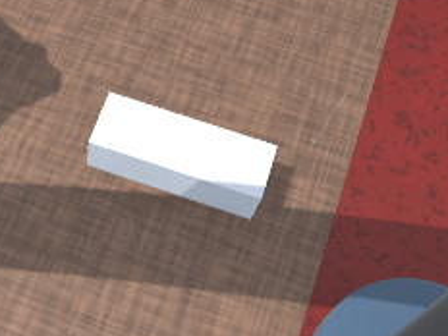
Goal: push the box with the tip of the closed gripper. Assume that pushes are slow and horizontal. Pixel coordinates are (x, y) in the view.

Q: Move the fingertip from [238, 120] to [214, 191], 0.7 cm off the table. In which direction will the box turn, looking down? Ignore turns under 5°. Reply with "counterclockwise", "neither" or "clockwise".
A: clockwise

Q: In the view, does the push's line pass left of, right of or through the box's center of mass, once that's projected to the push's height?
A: Right of it

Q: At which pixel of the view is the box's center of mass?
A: [179, 155]

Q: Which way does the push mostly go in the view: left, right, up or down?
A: down
